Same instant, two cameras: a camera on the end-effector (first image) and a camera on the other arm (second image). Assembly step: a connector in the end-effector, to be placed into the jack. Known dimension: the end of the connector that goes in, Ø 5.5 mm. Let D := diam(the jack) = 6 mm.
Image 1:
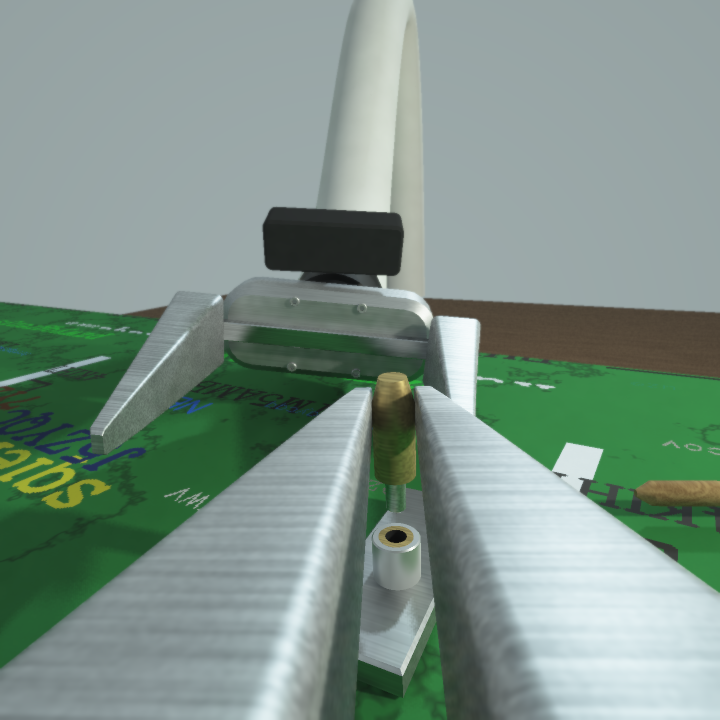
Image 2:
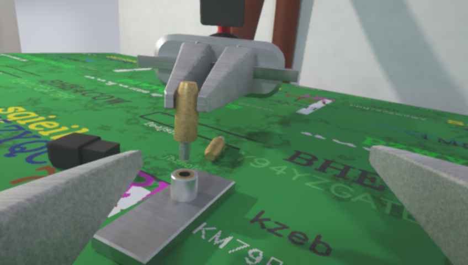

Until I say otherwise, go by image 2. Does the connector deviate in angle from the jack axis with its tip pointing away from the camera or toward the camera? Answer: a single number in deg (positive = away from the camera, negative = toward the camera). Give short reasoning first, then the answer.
Tip at (184, 160)
30 mm back along its center line: (187, 100)
If it were straight, that would be at (186, 100)
The difference has a component of 0.7 px away from the camera
At about 0.5 px/mm, that's 0.7 / 0.5 = 1.4 mm
Its rear end leans asin(1.4 / 30) = 3° that way, so its tip points toward the camera
So: -3
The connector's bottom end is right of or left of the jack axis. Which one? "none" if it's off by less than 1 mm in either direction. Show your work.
Tip at (184, 160), jack at (184, 174)
Gap along the axis ≈ 8.1 mm
Pushed straight in, it lands at (184, 174)
Its miss has a component of 0.7 px left
Scale that way ≈ 2.0 px/mm
Offset = 0.7 / 2.0 = 0.4 mm
So: none
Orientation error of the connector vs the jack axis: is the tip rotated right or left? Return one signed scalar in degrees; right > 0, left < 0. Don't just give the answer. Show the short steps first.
Tip at (184, 160)
30 mm back along its center line: (187, 100)
If it were straight, that would be at (186, 100)
The difference has a component of 0.9 px right
At about 2.18 px/mm, that's 0.9 / 2.18 = 0.4 mm
Its rear end leans asin(0.4 / 30) = 1° that way, so its tip points left
So: -1
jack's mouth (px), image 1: (396, 536)
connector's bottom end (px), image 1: (396, 508)
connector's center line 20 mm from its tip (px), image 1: (394, 443)
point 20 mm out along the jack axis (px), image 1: (394, 470)
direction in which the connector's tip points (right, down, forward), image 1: [0.05, 0.95, 0.32]
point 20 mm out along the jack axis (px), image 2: (186, 137)
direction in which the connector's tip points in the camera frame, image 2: [-0.10, 0.96, 0.27]
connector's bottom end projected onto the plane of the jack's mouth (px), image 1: (396, 534)
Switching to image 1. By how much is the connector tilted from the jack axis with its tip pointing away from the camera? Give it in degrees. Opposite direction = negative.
3
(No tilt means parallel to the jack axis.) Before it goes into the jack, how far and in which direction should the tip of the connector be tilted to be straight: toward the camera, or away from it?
3° toward the camera
